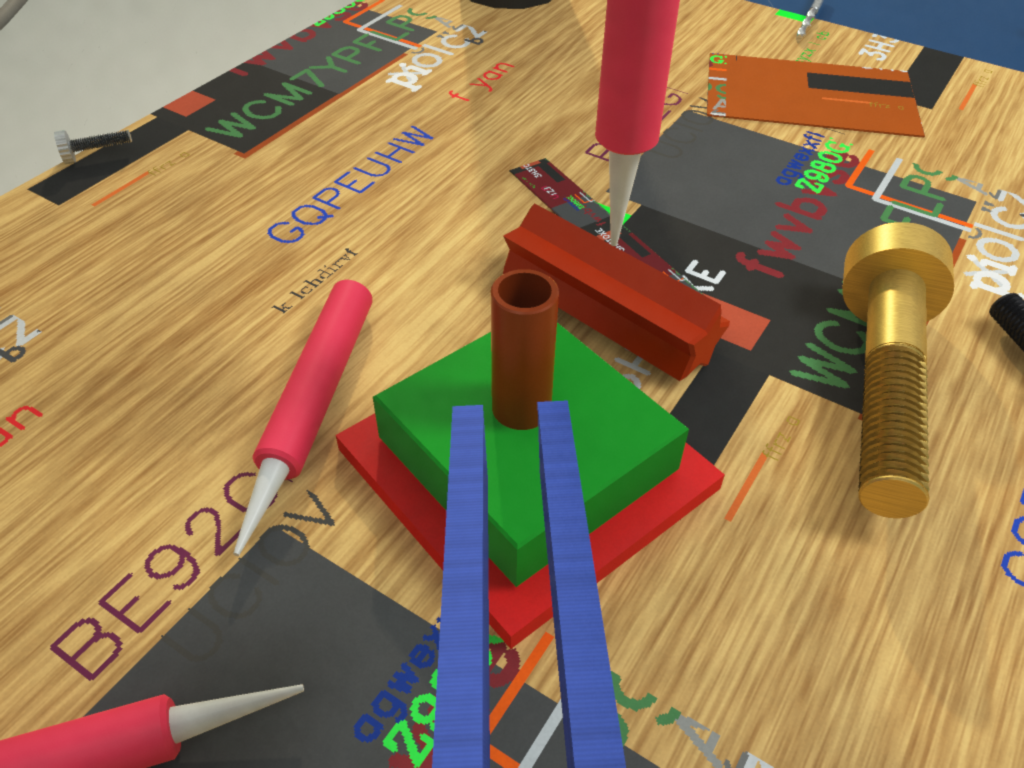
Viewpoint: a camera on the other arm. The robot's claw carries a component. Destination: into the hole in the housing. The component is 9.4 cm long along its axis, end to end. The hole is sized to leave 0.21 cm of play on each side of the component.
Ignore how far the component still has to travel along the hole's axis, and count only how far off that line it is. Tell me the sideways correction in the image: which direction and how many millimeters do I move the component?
Left, 18.7 mm
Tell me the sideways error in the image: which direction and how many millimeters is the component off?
Right, 18.7 mm
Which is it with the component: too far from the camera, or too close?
Too far from the camera, 16.3 mm.
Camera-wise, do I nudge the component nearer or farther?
nearer
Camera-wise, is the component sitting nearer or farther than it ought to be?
farther
